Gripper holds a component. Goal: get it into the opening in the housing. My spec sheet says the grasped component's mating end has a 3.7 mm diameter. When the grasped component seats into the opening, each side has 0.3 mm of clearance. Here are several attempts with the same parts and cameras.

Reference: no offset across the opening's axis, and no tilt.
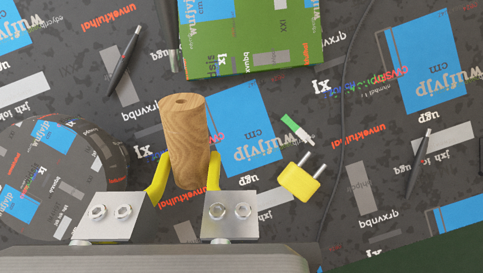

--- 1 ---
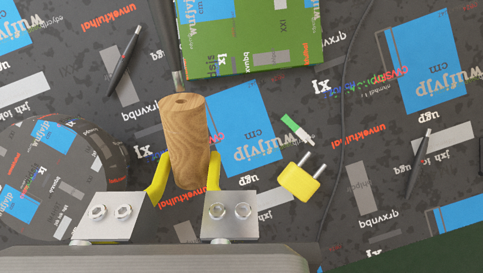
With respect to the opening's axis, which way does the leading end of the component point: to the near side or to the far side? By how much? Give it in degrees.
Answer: 6° to the near side

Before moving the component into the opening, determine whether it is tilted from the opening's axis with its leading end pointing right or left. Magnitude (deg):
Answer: 4° right

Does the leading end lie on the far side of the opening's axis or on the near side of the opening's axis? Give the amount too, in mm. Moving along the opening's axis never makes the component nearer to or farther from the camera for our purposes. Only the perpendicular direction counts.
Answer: 3.0 mm to the far side
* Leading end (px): (180, 90)
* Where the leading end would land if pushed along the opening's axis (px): (182, 97)

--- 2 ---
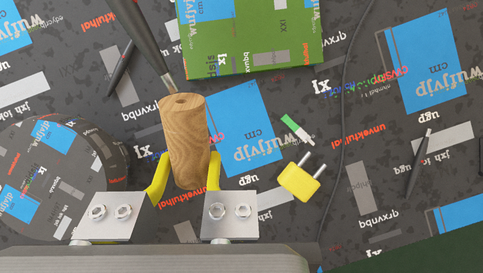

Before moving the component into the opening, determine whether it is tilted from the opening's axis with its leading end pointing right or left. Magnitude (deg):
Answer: 20° right

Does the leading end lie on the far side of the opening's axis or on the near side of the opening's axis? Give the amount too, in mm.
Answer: 3.1 mm to the far side
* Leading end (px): (174, 91)
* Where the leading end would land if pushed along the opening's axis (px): (176, 98)

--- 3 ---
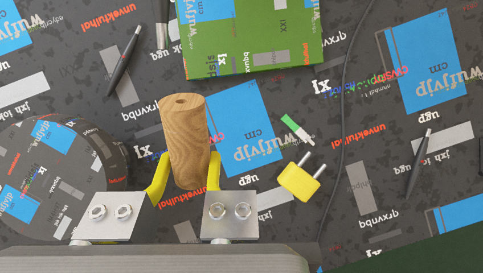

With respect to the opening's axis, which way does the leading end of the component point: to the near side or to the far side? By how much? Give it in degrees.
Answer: 8° to the near side

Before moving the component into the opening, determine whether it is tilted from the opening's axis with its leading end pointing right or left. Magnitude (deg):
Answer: 7° left

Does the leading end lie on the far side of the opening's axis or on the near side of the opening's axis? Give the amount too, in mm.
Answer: 1.1 mm to the near side
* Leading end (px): (163, 49)
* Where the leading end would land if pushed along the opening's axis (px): (173, 103)
